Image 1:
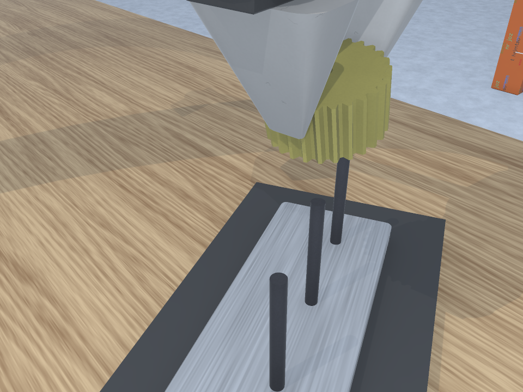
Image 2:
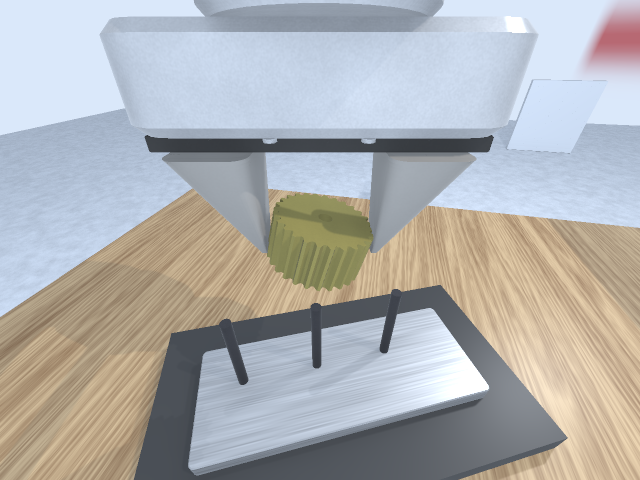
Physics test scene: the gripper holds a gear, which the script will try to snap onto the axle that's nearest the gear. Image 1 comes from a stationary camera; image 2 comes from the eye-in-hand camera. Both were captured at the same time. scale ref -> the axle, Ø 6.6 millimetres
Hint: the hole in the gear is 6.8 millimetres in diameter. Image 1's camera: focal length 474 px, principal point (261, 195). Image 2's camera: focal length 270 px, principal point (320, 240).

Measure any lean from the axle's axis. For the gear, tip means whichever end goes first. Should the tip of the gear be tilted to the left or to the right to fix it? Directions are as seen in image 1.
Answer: The tip should be tilted to the left.

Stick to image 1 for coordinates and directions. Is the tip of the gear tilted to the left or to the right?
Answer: The tip is tilted to the right.

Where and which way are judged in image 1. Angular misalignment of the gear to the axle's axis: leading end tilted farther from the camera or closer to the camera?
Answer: farther

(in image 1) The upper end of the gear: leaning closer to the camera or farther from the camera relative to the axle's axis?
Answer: closer
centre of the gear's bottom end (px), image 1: (326, 122)
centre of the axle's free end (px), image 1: (318, 201)
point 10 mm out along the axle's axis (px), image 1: (319, 182)
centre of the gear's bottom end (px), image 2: (313, 256)
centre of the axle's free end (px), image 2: (315, 307)
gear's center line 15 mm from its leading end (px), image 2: (320, 232)
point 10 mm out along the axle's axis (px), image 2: (315, 295)
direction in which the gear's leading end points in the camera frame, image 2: [-0.24, 0.80, 0.56]
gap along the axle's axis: 37.7 mm
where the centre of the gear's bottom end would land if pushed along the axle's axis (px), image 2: (314, 306)
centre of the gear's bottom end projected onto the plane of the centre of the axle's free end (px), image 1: (320, 201)
